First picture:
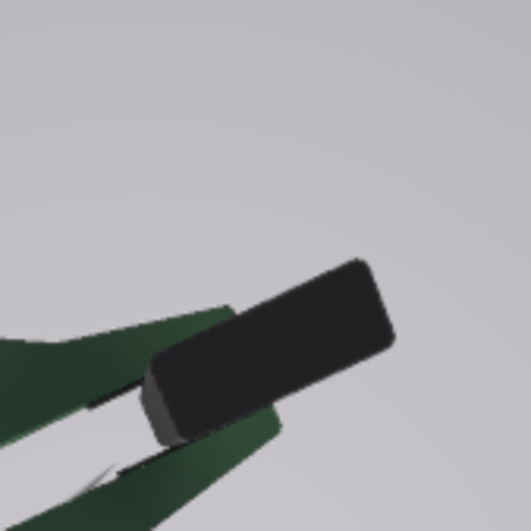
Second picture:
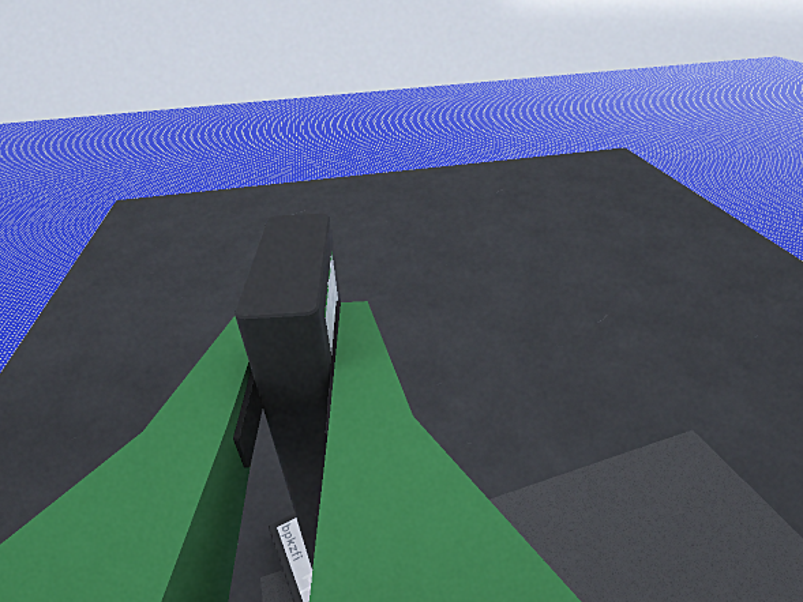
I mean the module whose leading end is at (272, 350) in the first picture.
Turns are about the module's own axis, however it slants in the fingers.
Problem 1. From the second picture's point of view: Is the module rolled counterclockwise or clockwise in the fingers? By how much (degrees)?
0.0°
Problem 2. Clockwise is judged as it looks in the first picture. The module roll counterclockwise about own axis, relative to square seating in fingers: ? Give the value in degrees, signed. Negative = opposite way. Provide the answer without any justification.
0.0
